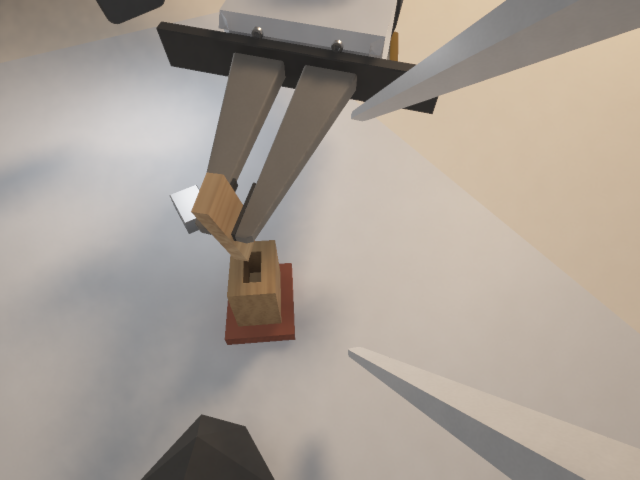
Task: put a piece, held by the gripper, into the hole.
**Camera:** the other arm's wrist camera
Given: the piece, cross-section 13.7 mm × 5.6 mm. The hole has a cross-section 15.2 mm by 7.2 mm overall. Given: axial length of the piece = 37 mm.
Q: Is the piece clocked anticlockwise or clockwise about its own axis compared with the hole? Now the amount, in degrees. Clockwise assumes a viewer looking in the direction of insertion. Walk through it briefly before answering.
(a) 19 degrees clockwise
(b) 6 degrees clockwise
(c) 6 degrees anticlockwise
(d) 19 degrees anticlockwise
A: Across its leading end, its midline runs from [241, 260] to [251, 227]
Matched to the hole, that would run from [246, 260] to [246, 227]
So it's rolled about 19° clockwise
So: a
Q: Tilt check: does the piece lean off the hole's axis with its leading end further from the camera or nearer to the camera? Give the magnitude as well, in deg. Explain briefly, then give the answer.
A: Leading end at [246, 243]
30 mm back along its center line: [216, 204]
If it were straight, that would be at [231, 185]
The difference has a component of 12.5 px nearer to the camera
At about 2.18 px/mm, that's 12.5 / 2.18 = 5.7 mm
Its top leans asin(5.7 / 30) = 11° that way, so its leading end points further from the camera
So: 11 degrees further
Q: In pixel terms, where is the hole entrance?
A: [252, 266]
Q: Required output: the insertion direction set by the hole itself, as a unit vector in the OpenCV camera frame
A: [0.01, 0.63, 0.78]
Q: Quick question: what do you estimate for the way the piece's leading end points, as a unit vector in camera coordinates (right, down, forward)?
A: [0.14, 0.41, 0.90]
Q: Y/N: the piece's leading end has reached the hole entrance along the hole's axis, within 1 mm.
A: No
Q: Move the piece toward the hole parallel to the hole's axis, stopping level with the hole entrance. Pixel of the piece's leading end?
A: [252, 268]
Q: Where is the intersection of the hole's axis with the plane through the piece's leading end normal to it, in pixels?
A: [246, 241]
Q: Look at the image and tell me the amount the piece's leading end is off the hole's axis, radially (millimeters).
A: 1.0
